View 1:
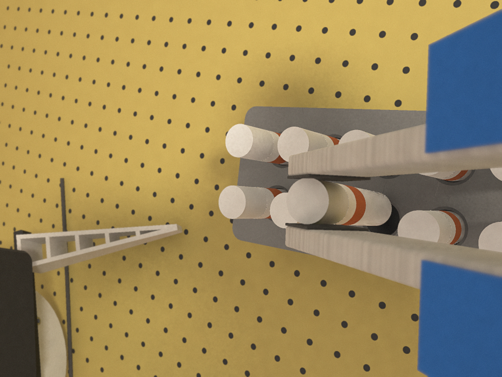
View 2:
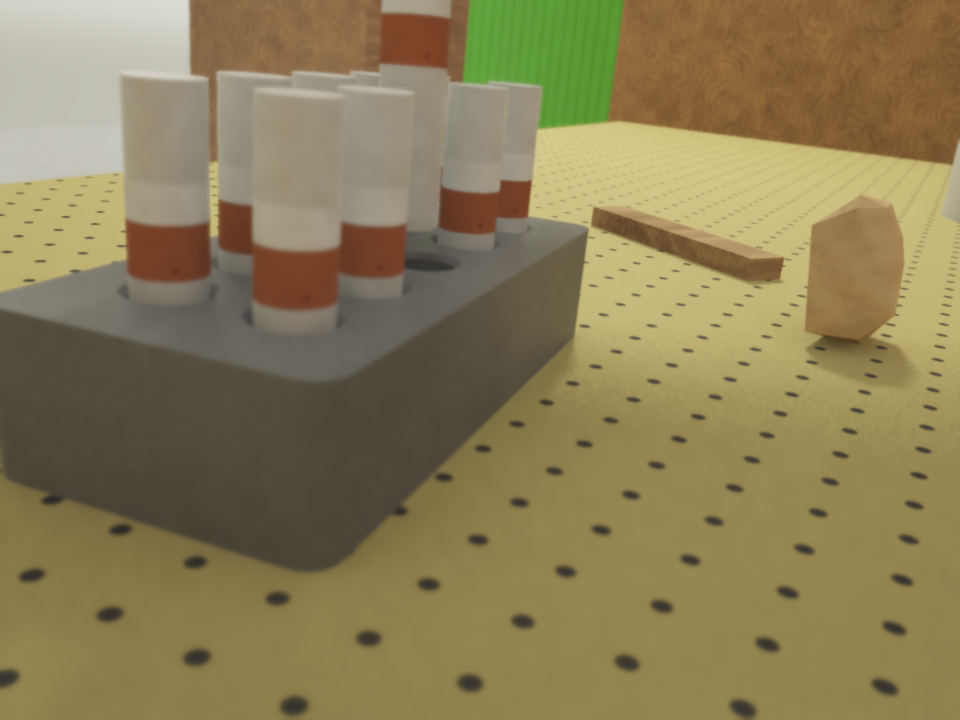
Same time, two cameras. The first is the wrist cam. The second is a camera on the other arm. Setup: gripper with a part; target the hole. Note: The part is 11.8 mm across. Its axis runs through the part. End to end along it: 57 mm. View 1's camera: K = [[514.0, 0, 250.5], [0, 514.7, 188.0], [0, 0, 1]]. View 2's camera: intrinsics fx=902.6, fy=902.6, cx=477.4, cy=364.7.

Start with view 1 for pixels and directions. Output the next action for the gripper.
Tilt the part's rear end 3° away from the camera, pivoting on its leading end. Shift the part 3.6 mm down in the image. Then slide it straight in.
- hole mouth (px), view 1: [381, 219]
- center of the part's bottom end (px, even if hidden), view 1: [375, 208]
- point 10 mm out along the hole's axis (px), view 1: [371, 219]
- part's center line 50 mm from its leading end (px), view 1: [317, 202]
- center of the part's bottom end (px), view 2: [405, 226]
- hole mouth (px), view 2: [421, 261]
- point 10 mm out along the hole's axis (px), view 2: [425, 207]
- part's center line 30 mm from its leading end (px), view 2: [413, 56]
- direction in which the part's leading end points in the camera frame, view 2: [-0.07, 0.95, 0.29]
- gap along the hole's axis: 6.0 mm
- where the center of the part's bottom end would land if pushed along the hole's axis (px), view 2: [403, 258]
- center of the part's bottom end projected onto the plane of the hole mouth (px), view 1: [381, 209]
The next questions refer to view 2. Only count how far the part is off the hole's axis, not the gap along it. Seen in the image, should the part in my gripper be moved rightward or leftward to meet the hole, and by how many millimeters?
Rightward, 3.4 mm
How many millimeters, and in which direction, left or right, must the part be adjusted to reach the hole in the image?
3.4 mm, right
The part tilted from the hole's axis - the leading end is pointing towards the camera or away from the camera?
towards
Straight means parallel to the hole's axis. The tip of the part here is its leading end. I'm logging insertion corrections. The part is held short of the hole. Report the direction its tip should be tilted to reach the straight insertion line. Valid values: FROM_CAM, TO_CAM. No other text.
FROM_CAM
